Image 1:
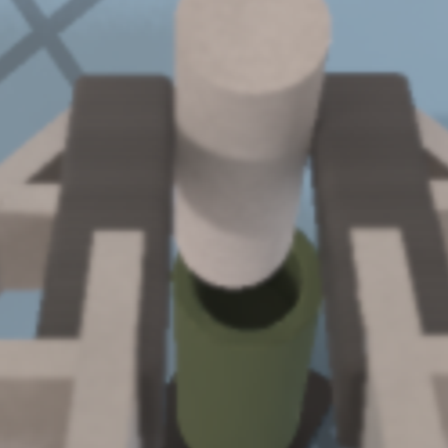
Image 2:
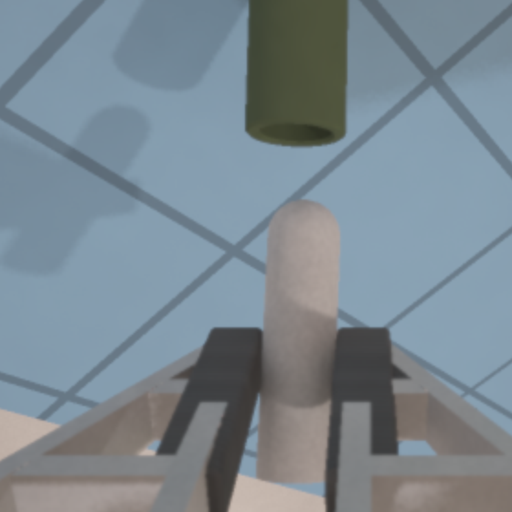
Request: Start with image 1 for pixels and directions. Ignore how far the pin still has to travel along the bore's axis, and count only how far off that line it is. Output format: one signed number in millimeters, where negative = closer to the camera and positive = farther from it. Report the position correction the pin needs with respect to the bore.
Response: 2

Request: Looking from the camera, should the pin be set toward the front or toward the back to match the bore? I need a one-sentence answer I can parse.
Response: It should be set toward the back.

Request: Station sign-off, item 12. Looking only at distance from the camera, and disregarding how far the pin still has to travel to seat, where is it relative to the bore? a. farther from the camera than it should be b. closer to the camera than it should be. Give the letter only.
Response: b

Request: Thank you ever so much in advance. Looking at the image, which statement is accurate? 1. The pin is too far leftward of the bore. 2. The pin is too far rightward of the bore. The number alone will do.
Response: 1

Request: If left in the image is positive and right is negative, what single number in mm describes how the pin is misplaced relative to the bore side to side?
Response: +2 mm

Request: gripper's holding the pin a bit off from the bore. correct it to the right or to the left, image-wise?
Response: to the right

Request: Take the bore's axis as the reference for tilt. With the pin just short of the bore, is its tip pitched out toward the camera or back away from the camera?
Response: Back away from the camera
